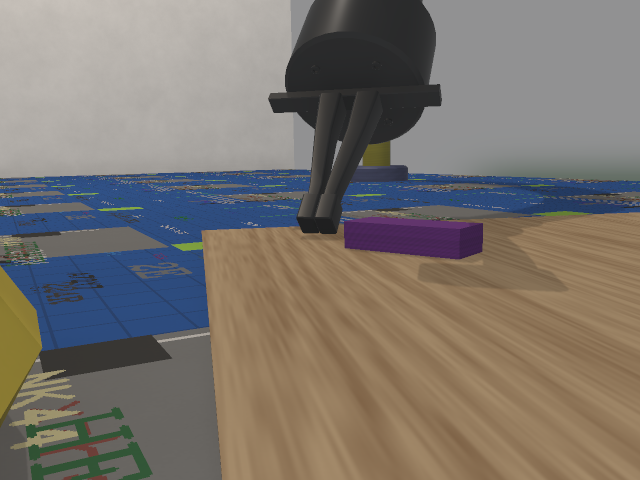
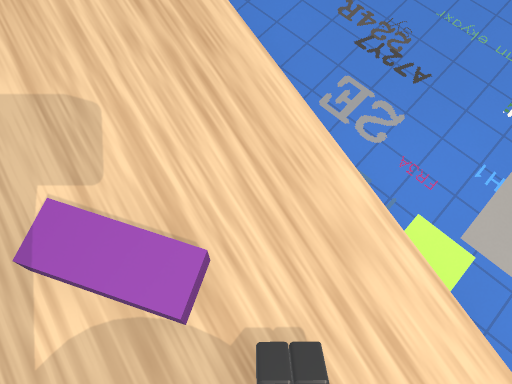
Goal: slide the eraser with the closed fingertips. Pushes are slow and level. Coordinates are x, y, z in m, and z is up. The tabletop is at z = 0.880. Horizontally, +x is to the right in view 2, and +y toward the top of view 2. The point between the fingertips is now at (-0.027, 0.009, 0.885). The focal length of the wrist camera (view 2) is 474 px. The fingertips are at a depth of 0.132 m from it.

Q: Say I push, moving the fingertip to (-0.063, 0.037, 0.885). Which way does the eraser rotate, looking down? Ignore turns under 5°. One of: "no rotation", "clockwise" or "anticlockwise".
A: anticlockwise

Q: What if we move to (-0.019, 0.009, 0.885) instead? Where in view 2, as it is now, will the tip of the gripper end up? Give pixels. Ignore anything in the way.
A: (315, 359)
